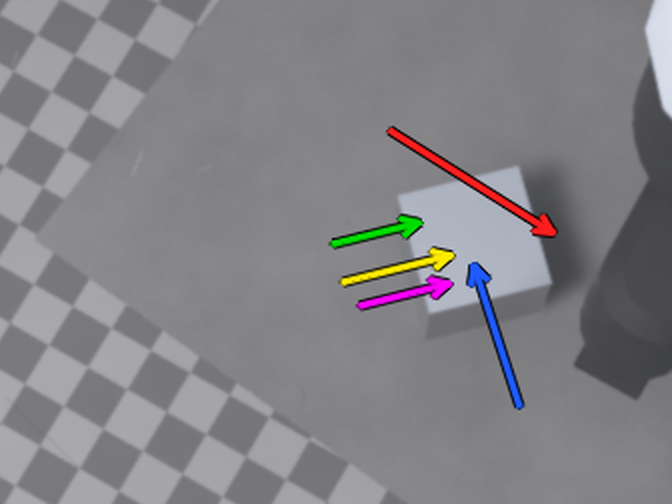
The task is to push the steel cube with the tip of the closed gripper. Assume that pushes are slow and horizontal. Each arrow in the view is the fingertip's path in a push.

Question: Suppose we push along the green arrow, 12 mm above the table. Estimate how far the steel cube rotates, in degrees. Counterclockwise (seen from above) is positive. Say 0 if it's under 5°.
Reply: -32
